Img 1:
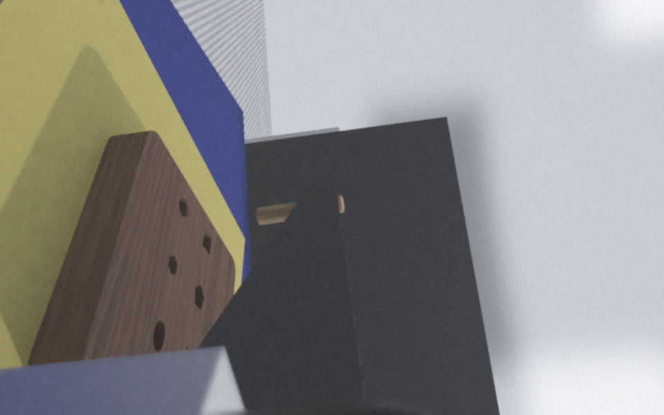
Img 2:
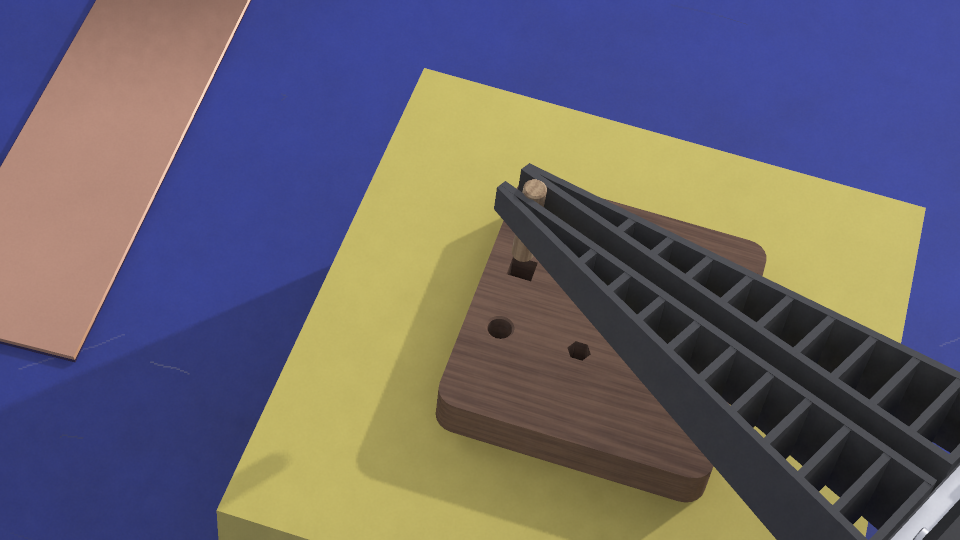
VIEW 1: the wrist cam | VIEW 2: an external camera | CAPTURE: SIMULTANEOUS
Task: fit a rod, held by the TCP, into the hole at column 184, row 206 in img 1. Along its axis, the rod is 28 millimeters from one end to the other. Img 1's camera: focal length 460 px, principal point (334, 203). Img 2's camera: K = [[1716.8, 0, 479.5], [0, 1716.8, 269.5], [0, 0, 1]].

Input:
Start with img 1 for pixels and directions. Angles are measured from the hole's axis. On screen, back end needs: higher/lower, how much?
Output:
Lower, 2°

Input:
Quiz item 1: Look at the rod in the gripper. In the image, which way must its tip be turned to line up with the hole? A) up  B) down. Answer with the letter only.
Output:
A

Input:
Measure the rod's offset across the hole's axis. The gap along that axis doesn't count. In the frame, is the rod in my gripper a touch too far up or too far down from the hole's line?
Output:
down

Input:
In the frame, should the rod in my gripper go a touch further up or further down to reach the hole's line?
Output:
up

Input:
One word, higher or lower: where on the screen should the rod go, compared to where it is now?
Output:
higher

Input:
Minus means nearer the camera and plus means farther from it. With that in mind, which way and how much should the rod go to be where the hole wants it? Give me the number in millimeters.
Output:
-5.3 mm

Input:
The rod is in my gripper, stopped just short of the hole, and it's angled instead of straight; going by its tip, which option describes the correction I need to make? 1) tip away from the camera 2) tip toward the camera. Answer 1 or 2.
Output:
2
